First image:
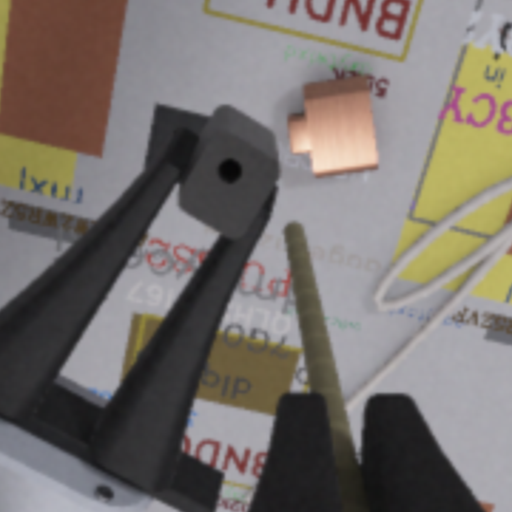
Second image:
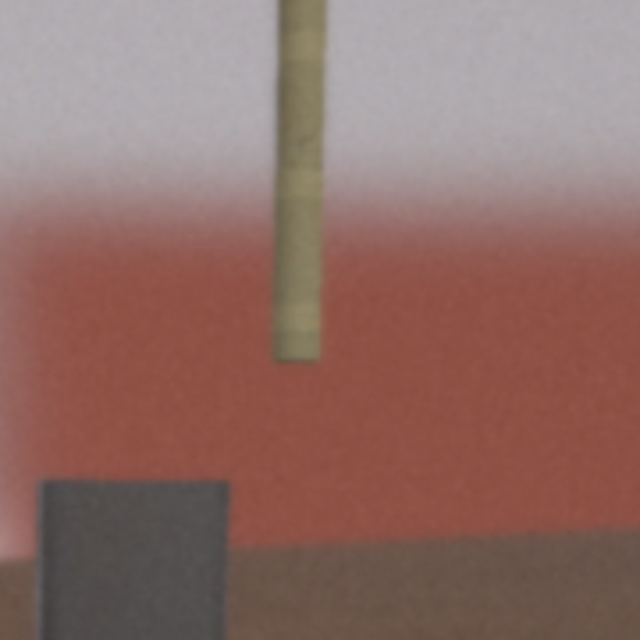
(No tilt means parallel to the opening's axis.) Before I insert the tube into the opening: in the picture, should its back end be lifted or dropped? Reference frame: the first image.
Dropped
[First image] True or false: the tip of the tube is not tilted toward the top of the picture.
True
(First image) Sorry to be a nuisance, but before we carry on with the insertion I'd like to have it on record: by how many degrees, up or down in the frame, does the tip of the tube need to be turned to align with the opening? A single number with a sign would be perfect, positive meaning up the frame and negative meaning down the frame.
+2°
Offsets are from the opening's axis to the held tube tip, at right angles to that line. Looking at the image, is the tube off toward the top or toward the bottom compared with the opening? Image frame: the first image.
It's off toward the bottom of the image.
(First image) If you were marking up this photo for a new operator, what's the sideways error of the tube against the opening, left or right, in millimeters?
Right, 12.3 mm
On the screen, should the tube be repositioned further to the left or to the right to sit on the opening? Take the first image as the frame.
It should be repositioned further to the left.
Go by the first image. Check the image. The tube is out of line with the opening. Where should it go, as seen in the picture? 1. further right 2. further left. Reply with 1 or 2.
2
